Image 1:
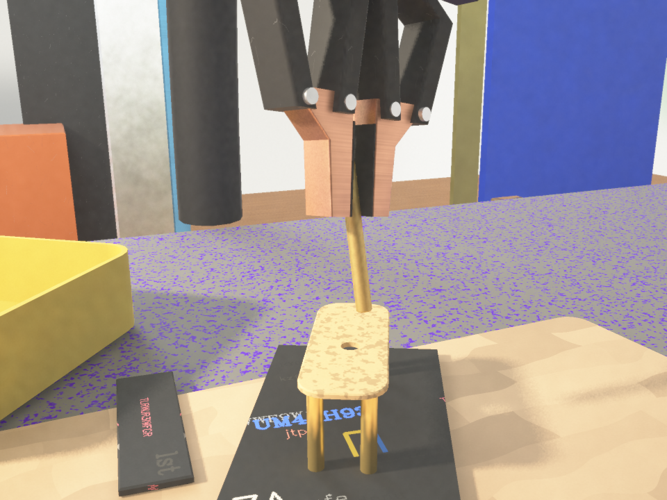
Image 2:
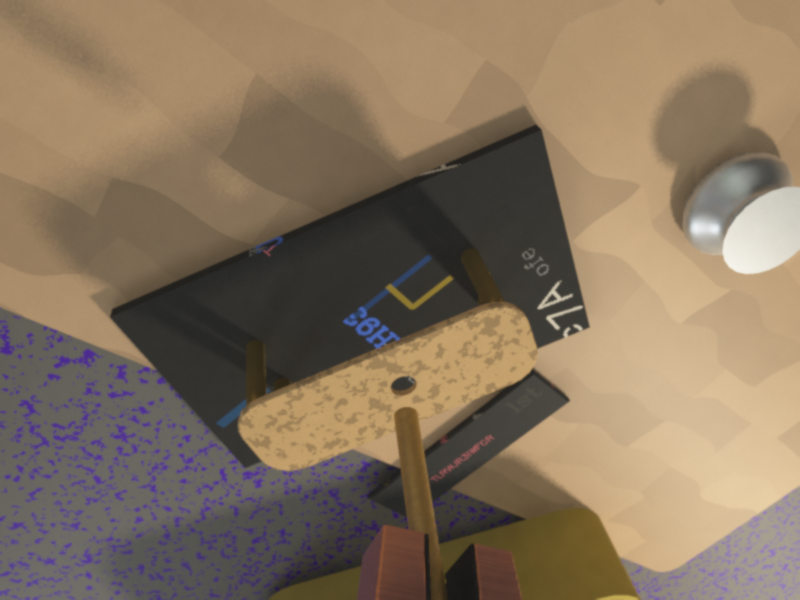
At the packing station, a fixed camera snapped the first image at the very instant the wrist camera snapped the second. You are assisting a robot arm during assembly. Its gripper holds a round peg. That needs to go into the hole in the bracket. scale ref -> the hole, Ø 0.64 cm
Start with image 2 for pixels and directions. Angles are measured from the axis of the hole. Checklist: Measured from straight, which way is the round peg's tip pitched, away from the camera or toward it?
The tip is pitched 8° toward the camera.
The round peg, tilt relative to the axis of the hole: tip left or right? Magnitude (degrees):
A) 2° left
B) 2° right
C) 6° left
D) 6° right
D
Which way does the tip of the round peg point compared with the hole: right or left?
Right
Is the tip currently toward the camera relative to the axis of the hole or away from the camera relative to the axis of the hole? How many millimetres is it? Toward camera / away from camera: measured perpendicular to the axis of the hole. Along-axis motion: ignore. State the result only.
4 mm toward
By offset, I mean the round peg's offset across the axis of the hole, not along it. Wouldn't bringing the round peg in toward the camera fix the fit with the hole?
No
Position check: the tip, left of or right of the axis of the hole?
Left
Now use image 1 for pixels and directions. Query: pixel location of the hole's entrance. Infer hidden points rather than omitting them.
(350, 346)
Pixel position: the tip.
(364, 310)
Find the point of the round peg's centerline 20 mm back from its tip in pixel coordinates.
(357, 250)
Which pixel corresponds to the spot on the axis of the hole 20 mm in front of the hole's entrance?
(350, 288)
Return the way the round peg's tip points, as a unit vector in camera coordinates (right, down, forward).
[0.12, 0.98, 0.14]
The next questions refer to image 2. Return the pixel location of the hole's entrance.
(403, 386)
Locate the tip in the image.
(405, 412)
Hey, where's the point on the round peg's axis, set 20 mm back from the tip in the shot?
(417, 497)
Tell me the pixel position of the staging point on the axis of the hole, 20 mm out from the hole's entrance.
(421, 450)
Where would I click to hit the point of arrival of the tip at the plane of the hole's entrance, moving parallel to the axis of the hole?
(395, 374)
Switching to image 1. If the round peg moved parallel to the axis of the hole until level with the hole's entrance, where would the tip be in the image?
(364, 345)
